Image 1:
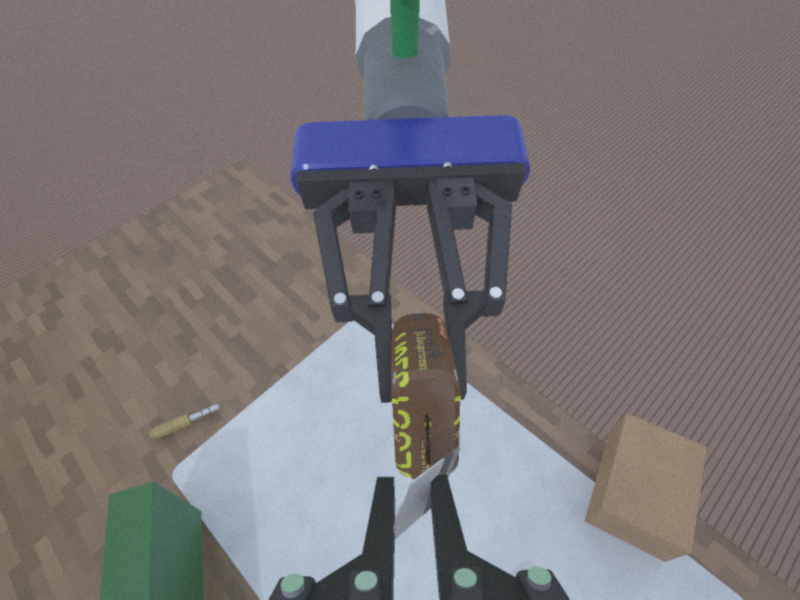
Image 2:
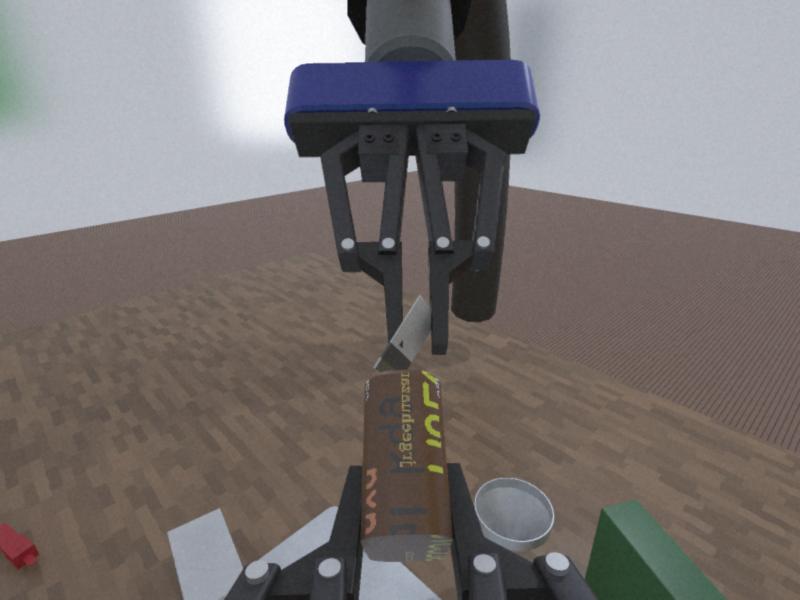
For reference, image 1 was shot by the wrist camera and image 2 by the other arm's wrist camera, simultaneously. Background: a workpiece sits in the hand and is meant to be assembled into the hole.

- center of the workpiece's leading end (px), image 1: (448, 474)
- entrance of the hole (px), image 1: (427, 440)
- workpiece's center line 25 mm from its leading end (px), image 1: (404, 510)
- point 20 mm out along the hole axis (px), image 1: (432, 488)
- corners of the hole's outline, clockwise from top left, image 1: (425, 415), (429, 414), (430, 464), (426, 465)
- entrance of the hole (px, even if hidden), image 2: (402, 405)
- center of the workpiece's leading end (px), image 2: (385, 377)
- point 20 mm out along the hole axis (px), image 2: (401, 351)
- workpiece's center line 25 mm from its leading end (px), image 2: (423, 316)
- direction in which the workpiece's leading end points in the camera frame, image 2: [-0.53, 0.82, -0.22]
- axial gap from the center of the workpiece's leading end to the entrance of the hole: 11.8 mm
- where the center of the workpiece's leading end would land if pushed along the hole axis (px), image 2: (385, 409)
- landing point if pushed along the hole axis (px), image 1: (444, 447)
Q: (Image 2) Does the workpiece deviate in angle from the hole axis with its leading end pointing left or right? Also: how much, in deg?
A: left, 33°
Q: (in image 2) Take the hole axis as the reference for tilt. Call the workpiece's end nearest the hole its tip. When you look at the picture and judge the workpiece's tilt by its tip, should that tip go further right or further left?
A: The tip should go further right.
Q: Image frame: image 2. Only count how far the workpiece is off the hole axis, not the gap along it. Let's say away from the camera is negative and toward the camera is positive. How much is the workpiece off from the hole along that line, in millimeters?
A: -3.4 mm
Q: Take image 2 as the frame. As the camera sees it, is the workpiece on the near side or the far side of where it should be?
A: the far side
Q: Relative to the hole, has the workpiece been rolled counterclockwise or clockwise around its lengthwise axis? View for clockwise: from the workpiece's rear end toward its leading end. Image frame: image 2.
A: clockwise
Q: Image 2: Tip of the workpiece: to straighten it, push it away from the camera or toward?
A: Toward
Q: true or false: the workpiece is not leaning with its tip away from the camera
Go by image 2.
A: false
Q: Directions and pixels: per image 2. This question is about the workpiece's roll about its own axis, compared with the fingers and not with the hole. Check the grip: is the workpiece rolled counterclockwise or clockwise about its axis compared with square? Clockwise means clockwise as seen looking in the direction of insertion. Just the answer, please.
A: clockwise
